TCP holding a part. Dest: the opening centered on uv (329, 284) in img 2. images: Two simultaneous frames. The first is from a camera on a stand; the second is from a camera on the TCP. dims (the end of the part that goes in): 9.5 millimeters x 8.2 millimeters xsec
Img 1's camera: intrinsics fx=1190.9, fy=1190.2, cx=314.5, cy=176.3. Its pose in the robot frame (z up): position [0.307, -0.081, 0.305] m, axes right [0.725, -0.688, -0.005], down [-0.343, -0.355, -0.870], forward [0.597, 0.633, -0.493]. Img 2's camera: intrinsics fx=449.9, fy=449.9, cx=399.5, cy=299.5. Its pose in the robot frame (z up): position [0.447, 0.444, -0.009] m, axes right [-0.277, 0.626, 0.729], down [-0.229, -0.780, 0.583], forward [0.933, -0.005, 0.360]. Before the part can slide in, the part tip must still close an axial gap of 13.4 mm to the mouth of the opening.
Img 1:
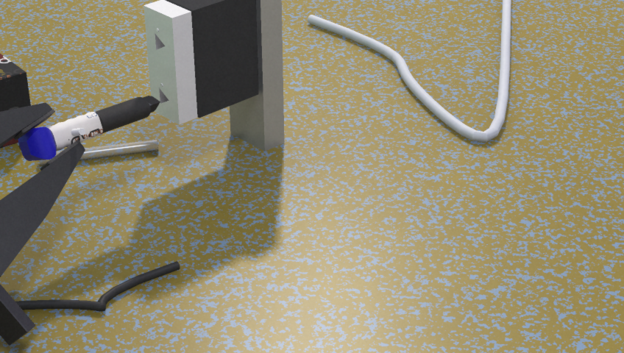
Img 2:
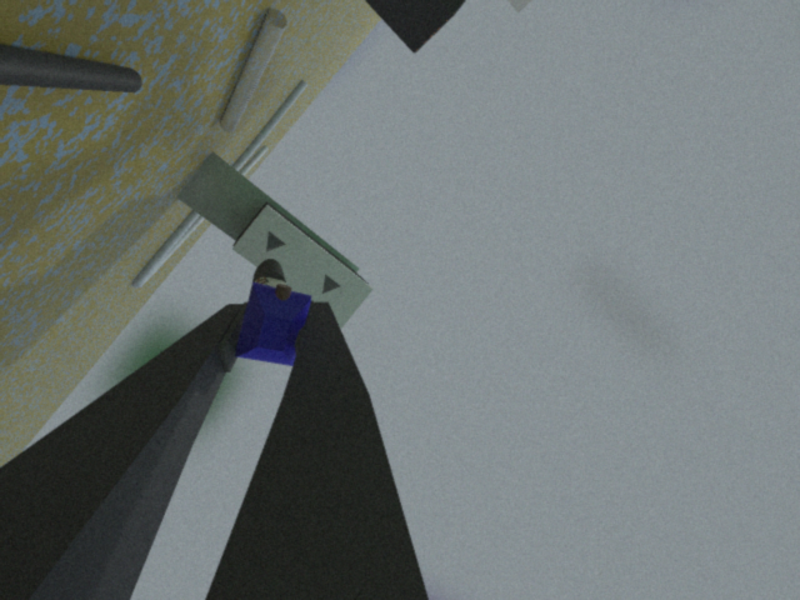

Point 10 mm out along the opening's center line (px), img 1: (144, 48)
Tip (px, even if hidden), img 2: (267, 275)
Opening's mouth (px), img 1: (158, 43)
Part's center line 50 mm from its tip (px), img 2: (270, 302)
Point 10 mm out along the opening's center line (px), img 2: (332, 288)
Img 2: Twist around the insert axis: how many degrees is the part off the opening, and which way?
23.6°, counterclockwise
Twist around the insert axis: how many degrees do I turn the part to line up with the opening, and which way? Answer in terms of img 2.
23.6°, clockwise
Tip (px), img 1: (156, 102)
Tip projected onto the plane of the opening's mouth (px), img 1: (175, 95)
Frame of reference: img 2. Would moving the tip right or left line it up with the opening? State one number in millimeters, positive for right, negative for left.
29
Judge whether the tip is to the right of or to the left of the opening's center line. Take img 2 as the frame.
Left
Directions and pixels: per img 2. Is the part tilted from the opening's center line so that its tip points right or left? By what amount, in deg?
Left, 1.1 degrees
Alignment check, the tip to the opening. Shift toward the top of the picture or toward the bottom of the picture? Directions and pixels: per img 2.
Down
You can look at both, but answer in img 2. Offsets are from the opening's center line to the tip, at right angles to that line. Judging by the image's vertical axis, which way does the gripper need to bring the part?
Down
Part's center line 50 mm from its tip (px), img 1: (80, 128)
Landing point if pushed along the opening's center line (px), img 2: (267, 270)
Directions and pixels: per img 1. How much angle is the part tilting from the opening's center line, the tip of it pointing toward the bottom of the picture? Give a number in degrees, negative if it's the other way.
1.2
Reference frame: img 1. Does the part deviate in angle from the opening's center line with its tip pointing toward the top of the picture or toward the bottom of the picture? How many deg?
Down, 1.2 degrees
